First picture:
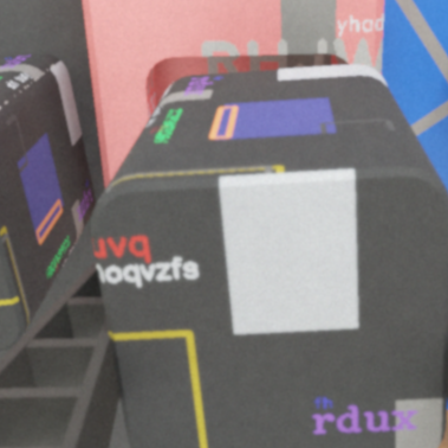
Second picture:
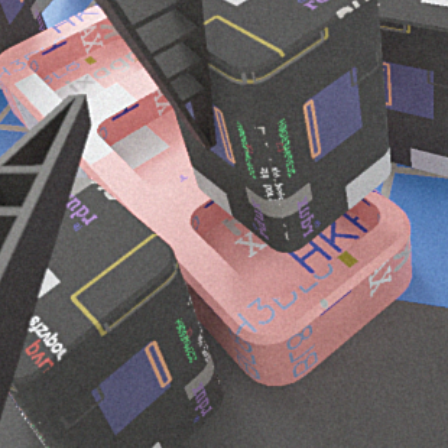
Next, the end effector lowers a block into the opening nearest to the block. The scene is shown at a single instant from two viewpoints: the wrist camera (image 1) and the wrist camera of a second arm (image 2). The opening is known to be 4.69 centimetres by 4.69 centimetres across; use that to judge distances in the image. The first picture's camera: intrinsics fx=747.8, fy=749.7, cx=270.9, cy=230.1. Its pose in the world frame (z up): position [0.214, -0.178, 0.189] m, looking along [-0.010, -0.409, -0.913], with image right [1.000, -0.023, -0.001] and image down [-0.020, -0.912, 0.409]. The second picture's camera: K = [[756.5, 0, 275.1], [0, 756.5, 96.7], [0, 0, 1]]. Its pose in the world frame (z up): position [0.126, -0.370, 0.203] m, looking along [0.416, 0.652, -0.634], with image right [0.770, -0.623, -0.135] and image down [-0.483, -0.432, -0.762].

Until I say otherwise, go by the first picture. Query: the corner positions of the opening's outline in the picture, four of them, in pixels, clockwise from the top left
(142, 57), (356, 52), (352, 247), (160, 250)
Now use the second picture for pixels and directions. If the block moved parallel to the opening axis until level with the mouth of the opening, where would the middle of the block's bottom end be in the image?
(297, 206)
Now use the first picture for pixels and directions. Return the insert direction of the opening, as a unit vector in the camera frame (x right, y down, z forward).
[0.00, -0.41, 0.91]
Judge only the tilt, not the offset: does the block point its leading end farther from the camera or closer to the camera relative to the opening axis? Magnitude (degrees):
farther, 1 deg
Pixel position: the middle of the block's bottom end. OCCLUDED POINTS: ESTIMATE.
(280, 176)
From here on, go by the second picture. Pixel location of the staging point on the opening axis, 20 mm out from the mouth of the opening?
(274, 172)
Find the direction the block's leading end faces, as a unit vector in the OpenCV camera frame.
[0.15, 0.76, 0.63]
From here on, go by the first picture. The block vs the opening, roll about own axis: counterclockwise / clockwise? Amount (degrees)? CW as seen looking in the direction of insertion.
counterclockwise, 2 deg
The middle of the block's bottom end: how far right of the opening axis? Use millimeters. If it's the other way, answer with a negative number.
6
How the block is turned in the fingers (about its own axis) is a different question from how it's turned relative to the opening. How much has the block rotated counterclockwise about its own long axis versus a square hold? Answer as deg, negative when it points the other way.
2
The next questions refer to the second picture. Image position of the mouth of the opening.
(283, 217)
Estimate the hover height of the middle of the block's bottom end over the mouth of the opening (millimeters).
14 mm
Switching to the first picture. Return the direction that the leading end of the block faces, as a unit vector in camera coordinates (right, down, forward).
[0.01, -0.40, 0.92]
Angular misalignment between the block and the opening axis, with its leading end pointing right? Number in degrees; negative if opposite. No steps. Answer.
1
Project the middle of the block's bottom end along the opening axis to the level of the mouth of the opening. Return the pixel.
(279, 156)
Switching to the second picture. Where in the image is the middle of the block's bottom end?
(292, 176)
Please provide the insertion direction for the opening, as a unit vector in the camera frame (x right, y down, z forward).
[0.14, 0.76, 0.63]
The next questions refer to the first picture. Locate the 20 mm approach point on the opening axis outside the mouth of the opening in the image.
(250, 188)
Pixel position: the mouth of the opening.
(253, 157)
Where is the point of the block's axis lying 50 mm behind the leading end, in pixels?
(279, 285)
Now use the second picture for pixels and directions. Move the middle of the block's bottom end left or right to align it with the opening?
left
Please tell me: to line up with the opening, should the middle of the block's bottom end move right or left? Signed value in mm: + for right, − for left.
-5
